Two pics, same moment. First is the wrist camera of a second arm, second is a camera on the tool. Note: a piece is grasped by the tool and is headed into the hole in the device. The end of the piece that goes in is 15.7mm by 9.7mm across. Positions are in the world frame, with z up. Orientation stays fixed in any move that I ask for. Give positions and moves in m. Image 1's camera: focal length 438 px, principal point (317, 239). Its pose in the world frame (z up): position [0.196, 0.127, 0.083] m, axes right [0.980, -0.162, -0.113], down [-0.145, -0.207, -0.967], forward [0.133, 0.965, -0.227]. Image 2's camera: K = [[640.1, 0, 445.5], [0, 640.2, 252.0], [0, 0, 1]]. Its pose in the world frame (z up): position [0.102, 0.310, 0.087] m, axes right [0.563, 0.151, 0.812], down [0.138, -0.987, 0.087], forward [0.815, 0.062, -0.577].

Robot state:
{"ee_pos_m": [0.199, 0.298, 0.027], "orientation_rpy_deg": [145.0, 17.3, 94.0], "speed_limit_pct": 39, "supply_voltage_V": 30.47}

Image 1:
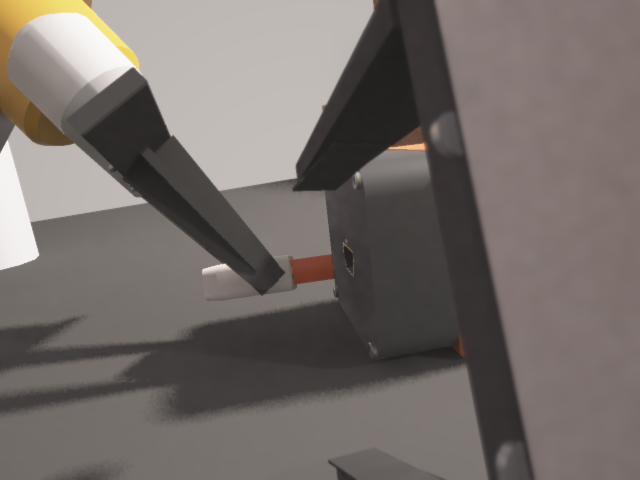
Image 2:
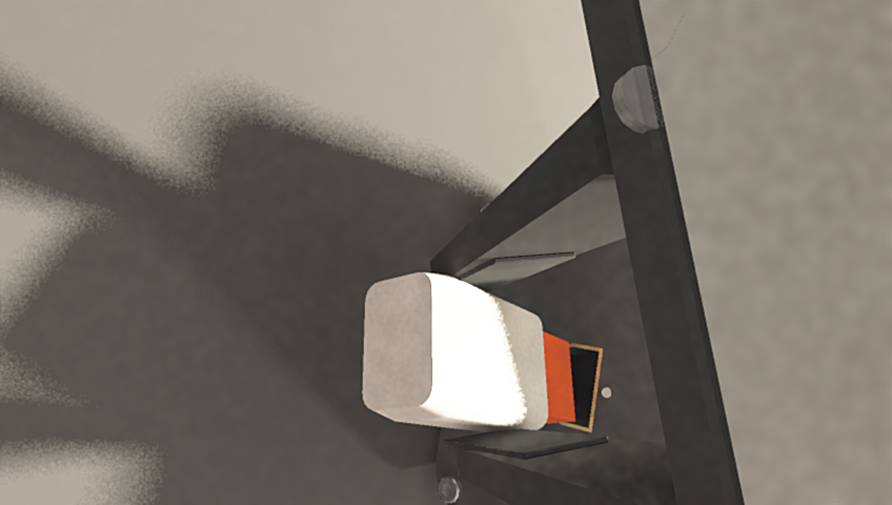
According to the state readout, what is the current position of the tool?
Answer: [0.199, 0.298, 0.027]
